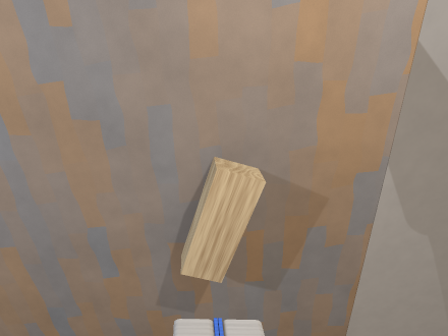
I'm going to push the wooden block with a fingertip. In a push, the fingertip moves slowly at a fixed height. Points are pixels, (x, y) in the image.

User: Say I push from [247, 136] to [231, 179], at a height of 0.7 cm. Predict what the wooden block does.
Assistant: It slides along with almost no turn.

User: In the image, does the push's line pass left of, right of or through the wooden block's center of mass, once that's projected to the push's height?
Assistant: Through it

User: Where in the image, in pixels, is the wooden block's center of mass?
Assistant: [217, 223]

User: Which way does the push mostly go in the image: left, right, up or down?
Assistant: down
